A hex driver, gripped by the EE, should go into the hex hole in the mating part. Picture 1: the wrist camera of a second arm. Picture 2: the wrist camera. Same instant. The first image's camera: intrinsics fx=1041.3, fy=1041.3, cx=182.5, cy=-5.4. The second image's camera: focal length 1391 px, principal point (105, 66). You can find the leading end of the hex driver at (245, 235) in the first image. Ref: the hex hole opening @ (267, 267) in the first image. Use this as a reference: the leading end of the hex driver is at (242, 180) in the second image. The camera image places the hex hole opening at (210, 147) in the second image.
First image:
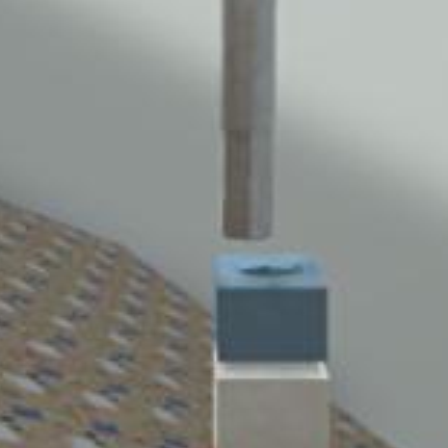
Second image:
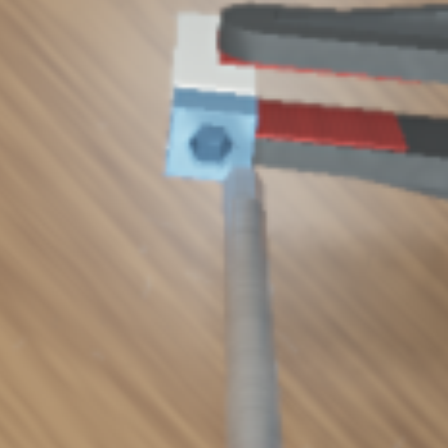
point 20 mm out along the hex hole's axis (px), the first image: (267, 62)
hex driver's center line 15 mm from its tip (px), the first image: (247, 75)
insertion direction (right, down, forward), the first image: [0.00, 1.00, -0.01]
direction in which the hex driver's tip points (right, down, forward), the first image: [-0.01, 1.00, -0.01]
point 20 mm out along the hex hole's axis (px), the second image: (210, 217)
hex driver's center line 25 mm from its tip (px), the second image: (247, 275)
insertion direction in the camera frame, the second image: [0.07, -0.37, 0.92]
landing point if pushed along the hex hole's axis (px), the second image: (242, 167)
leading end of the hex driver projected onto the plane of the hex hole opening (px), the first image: (245, 279)
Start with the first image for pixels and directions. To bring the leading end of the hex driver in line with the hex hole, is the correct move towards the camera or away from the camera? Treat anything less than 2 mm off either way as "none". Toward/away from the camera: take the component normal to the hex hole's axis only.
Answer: away
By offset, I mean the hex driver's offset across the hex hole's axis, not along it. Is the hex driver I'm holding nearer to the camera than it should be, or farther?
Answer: It's nearer than it should be.
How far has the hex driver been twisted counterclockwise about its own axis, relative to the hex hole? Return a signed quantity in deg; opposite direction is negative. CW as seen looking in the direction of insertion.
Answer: 6
